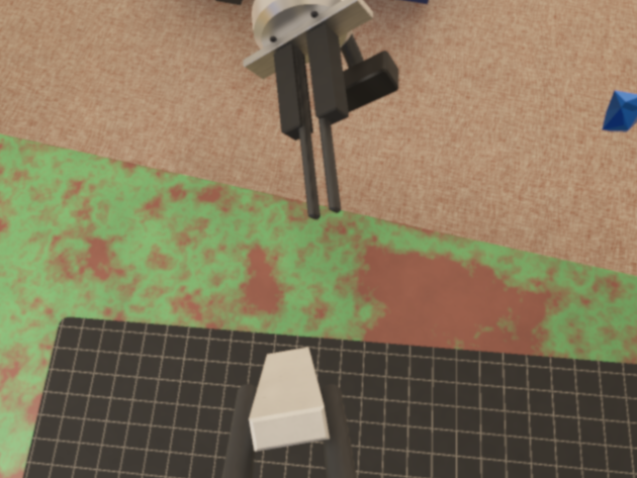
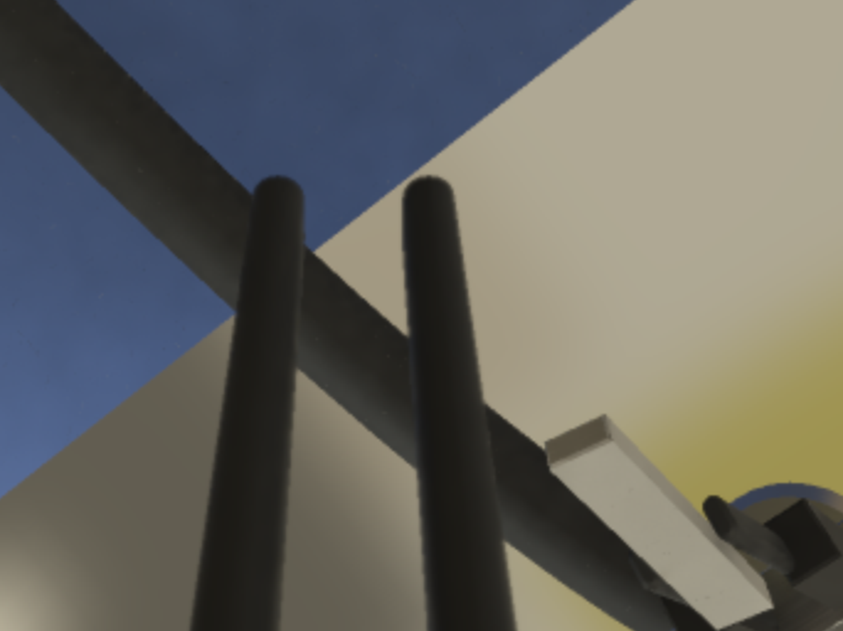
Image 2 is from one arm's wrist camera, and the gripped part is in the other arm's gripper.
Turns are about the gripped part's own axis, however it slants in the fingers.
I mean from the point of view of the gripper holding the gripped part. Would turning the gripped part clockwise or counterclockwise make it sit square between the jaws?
Clockwise
